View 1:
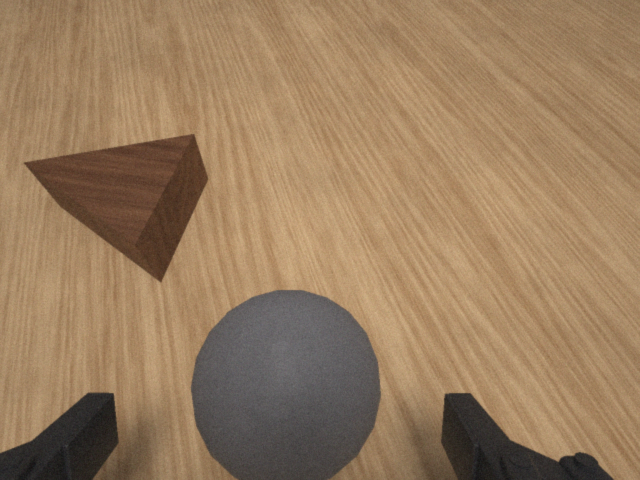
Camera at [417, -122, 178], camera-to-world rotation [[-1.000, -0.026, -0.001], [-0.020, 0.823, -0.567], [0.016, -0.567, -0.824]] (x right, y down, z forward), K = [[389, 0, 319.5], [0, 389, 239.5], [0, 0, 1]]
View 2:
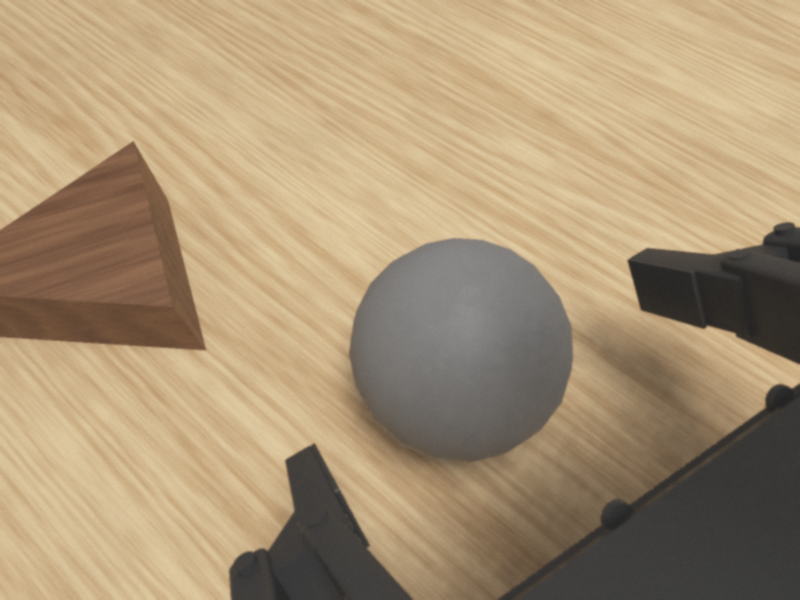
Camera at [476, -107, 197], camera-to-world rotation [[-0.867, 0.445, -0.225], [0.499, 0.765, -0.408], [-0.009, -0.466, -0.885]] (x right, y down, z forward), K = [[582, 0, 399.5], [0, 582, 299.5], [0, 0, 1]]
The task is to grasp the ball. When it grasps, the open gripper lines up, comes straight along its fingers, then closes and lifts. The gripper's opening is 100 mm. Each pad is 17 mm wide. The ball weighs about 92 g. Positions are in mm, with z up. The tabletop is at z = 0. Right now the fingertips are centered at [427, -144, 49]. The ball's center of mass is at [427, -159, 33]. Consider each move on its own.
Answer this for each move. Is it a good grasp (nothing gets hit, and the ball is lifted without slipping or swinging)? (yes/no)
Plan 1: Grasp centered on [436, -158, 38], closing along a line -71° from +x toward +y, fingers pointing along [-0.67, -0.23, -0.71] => yes
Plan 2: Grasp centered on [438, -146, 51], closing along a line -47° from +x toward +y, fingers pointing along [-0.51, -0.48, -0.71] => no
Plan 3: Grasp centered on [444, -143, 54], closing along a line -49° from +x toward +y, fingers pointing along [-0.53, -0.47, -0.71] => no
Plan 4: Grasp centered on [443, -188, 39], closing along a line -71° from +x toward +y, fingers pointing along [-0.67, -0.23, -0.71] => no
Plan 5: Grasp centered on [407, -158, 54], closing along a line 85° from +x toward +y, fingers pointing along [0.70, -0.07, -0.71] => no
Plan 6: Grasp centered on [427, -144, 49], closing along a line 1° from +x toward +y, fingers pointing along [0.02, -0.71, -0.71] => no
